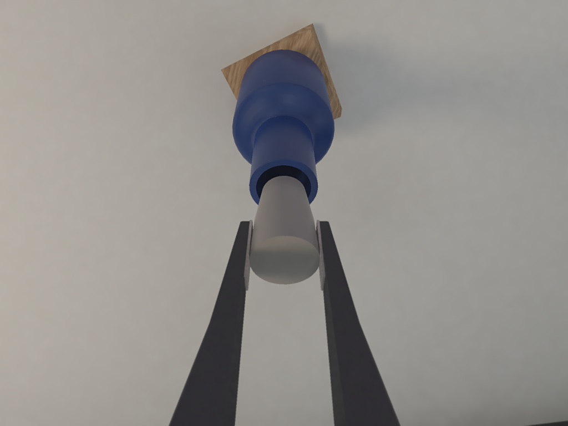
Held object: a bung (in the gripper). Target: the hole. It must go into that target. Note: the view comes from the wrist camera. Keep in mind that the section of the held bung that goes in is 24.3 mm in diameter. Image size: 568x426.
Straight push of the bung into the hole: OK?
Yes. It's lined up and straight, so guide it straight in.

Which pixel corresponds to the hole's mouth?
[283, 188]

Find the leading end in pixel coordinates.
[283, 193]

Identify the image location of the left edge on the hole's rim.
[256, 188]

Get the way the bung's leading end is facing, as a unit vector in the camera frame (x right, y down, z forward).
[-0.01, -0.65, 0.76]

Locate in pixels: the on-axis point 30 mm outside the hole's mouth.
[283, 234]

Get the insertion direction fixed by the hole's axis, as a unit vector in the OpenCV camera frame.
[0.00, -0.64, 0.76]

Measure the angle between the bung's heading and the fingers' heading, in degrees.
1

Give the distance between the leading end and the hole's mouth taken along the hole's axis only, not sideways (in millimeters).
4

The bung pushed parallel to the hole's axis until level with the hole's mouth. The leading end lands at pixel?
[283, 188]
